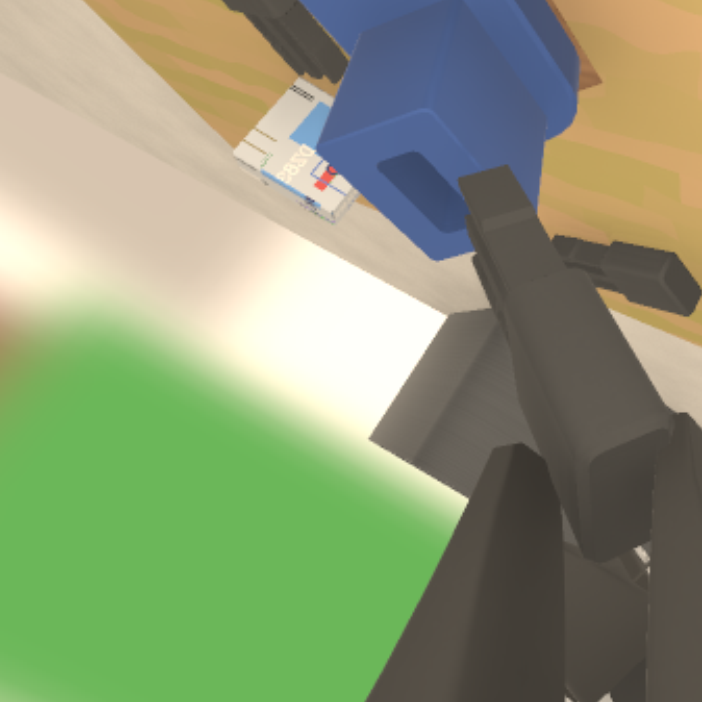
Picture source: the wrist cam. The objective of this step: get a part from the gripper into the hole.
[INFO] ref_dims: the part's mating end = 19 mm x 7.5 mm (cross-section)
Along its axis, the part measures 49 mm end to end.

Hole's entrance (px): (431, 194)
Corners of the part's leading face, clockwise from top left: (457, 177), (508, 163), (519, 250), (472, 264)
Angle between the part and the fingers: 27 degrees
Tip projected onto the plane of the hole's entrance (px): (497, 168)
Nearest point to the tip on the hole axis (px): (420, 241)
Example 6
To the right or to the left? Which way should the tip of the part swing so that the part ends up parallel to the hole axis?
Right
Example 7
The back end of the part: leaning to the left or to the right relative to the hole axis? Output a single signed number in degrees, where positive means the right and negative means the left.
21
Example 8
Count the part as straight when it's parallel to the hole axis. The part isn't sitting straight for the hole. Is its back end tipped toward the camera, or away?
Toward
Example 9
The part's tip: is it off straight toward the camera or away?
Away, by 17°.
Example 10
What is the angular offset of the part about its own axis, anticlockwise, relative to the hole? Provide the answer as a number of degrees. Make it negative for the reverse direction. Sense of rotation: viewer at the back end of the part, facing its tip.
-26
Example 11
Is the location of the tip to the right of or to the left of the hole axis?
Right
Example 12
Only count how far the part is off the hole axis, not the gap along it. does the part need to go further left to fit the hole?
yes
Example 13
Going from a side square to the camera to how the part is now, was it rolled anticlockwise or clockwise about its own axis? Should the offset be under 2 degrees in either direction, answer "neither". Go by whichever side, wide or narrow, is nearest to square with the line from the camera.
Clockwise
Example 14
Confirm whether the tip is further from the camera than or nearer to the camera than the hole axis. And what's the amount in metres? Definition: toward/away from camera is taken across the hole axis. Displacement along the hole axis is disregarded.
Nearer, 0.0094 m
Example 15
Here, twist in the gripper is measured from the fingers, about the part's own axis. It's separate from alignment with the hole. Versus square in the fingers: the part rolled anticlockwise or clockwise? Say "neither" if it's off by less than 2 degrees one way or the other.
Clockwise
